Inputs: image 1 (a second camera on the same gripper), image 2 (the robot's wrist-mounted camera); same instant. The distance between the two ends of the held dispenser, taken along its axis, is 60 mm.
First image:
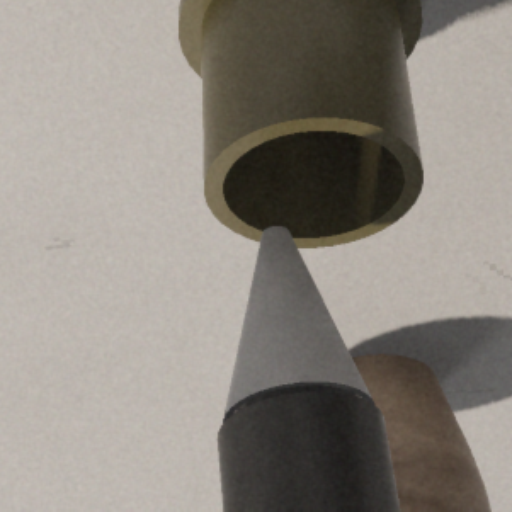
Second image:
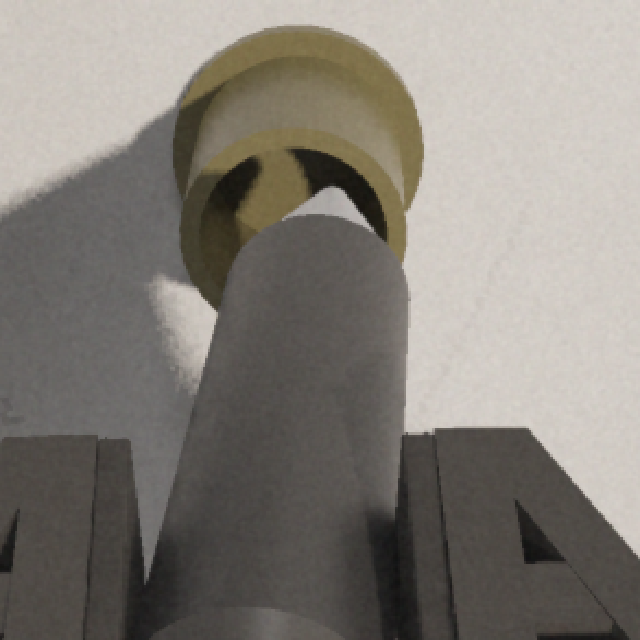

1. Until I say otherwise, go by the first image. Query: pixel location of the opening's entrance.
[313, 187]

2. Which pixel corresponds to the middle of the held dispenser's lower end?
[275, 233]

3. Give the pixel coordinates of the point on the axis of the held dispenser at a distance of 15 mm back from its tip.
[297, 406]

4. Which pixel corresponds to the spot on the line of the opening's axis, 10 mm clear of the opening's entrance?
[323, 297]

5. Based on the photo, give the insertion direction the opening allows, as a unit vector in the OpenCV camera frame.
[-0.03, -0.77, 0.64]

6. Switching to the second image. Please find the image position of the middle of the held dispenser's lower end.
[332, 201]

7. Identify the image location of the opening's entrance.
[293, 238]

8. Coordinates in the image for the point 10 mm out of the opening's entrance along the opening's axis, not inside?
[290, 295]

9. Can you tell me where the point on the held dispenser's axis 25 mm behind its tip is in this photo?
[308, 358]

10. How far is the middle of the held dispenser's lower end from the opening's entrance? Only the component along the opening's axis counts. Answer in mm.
1.8 mm

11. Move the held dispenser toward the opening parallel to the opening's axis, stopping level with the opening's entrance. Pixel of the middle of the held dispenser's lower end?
[332, 191]

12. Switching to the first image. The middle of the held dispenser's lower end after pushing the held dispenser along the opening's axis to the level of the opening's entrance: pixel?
[274, 215]

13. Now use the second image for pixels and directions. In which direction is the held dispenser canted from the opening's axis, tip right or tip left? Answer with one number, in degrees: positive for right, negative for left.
3

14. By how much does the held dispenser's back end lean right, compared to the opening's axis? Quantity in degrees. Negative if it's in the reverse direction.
-3

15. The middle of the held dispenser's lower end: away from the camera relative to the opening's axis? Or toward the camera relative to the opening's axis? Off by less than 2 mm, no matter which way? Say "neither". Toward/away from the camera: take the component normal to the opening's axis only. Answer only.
Toward

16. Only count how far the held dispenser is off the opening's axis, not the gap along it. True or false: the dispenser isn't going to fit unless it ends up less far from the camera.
False

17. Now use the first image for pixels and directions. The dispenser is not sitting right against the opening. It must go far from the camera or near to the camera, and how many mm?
Near to the camera, by 3.4 mm.

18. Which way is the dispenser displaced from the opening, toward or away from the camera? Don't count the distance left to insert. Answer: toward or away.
away

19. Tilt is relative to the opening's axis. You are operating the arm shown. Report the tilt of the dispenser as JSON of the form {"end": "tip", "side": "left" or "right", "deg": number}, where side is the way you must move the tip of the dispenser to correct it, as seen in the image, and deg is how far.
{"end": "tip", "side": "right", "deg": 3}
